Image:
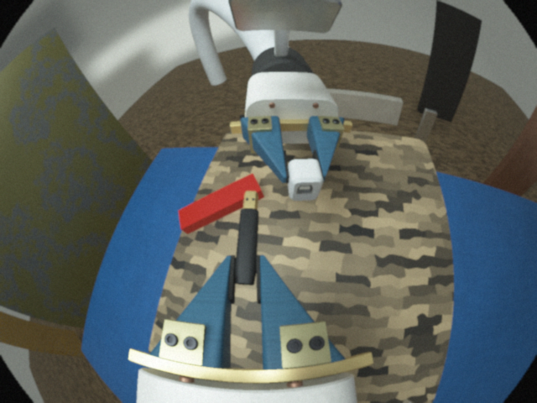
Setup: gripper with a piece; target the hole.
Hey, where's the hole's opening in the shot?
(304, 189)
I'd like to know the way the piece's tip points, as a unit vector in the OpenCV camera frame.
[0.03, -0.86, 0.51]
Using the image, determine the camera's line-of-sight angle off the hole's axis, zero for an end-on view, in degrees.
56°
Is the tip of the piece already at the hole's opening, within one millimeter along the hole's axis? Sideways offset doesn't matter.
yes
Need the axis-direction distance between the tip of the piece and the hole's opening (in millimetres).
0.8 mm
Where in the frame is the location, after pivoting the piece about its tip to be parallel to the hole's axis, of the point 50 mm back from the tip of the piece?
(251, 280)
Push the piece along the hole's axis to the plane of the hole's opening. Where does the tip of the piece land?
(251, 193)
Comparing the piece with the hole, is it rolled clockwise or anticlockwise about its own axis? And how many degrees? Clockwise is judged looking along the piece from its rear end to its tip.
Hard to tell from this view: somewhere between 9° clockwise and 22° anticlockwise. I'd look again from closer, or from another side.
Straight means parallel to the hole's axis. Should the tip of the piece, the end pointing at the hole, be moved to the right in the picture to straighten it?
No
